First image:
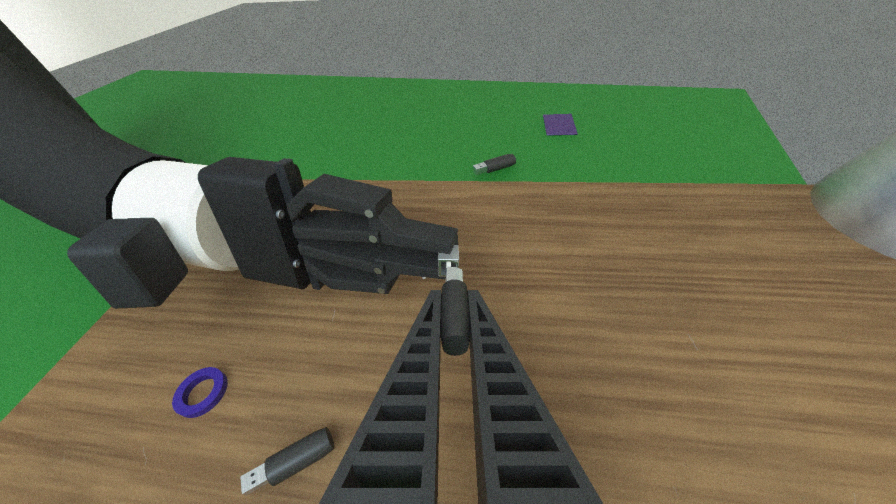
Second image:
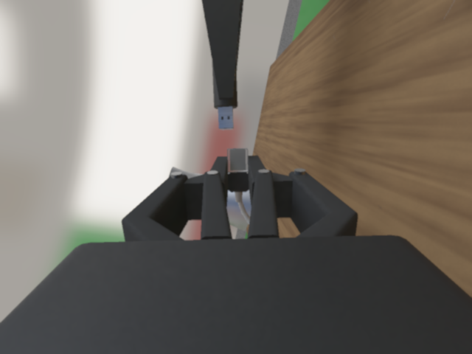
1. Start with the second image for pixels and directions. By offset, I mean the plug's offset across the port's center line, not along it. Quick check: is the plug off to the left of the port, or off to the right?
It's off to the left.

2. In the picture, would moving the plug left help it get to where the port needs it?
No

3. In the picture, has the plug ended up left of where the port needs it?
Yes

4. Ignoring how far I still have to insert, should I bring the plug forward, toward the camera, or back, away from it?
I should bring it forward.

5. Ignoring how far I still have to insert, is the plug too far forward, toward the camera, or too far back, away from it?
It's too far back.
